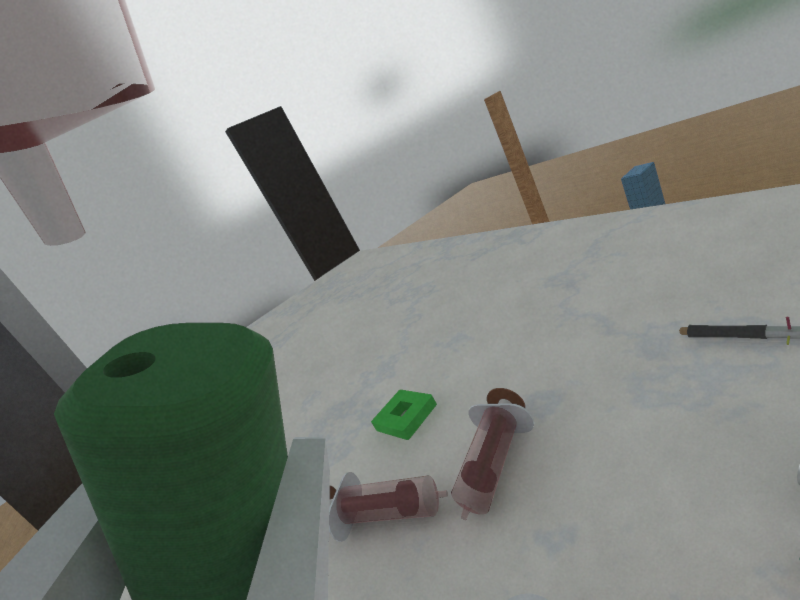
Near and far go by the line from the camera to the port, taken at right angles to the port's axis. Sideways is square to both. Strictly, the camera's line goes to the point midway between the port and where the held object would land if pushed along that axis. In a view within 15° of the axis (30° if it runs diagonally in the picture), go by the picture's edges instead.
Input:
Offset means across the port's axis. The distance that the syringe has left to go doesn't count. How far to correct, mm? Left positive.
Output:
-1.9 mm
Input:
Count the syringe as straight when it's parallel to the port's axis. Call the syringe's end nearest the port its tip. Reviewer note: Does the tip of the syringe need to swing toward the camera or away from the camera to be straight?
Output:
The tip needs to swing 6.7° toward the camera.
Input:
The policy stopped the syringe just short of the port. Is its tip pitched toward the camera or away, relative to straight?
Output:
Its tip is pitched away from the camera.
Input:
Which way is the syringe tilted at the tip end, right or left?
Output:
Right
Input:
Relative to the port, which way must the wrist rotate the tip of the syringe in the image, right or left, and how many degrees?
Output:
Left, 8.8 degrees
